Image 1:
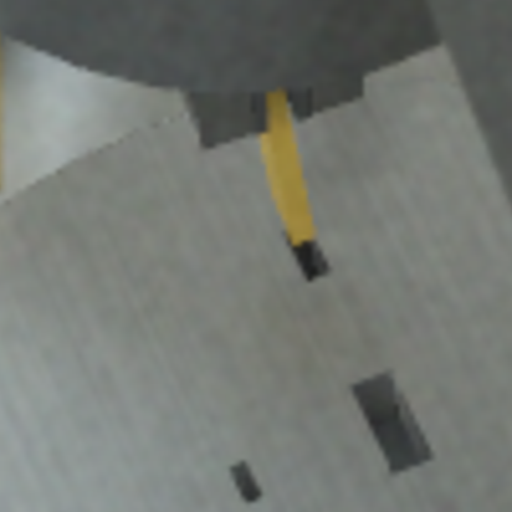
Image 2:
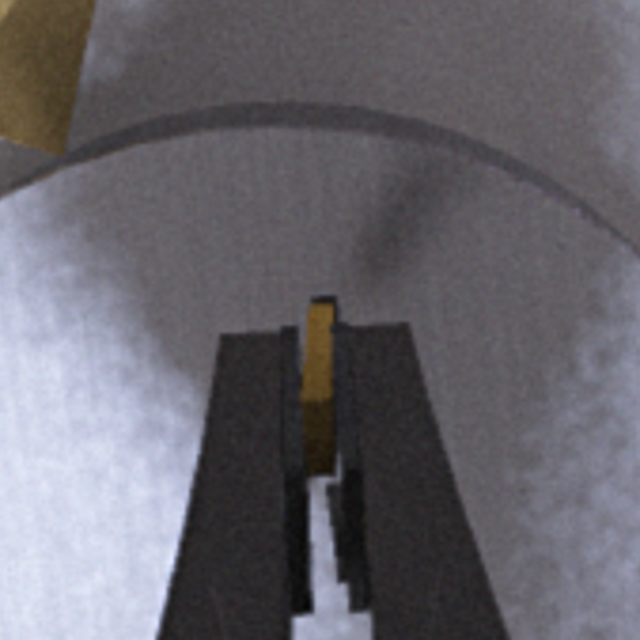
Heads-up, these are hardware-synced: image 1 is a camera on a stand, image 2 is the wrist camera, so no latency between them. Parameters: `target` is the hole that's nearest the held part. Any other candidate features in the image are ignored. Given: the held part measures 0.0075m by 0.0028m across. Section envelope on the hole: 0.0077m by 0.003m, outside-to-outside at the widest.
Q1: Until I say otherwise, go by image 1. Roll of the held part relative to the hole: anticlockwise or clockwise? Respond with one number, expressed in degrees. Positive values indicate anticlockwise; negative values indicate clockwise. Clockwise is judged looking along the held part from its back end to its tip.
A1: -3
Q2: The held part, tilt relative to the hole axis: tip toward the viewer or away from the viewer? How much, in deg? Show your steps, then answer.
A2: If it were straight, the held part would be seen about 35° from end-on
It's seen about 35° from end-on
Its back end leans 35 - 35 = 0°
Final answer: 0 deg
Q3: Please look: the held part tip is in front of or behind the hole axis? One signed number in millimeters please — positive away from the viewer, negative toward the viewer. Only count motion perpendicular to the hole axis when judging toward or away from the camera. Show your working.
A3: Image 1: tip at [293, 215], hole at [307, 252]
Image 2: tip at [322, 336], hole at [327, 327]
Let g be the gap along the axis, d the offset away from image 1's camera, and s the offset to the right in image 1
s ≈ -0.6 mm
In image 1 it looks 4.4 mm out along the axis: 0.56 g + 0.83 d = 4.4
In image 2 it looks 1.0 mm out along the axis: 0.21 g - 0.98 d + 0.06 s = 1.0
Solving: g = 7.2 mm, d = 0.5 mm
Final answer: 0.5
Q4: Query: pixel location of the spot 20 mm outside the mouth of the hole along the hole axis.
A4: [285, 153]
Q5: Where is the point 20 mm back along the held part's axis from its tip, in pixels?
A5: [271, 115]
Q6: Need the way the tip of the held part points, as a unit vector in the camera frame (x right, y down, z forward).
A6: [0.01, 0.56, 0.83]
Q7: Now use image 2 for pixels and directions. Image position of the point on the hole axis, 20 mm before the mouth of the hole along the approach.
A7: [326, 367]
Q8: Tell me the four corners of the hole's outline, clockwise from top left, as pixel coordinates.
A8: [310, 297], [336, 294], [344, 357], [318, 360]
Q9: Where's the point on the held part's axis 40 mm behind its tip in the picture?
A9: [319, 430]
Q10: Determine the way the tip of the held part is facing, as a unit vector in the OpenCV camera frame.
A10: [-0.01, -0.08, 1.00]
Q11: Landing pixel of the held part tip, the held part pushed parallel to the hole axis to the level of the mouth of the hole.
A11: [323, 323]
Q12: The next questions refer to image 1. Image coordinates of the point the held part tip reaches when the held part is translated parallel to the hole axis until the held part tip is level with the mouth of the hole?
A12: [301, 250]
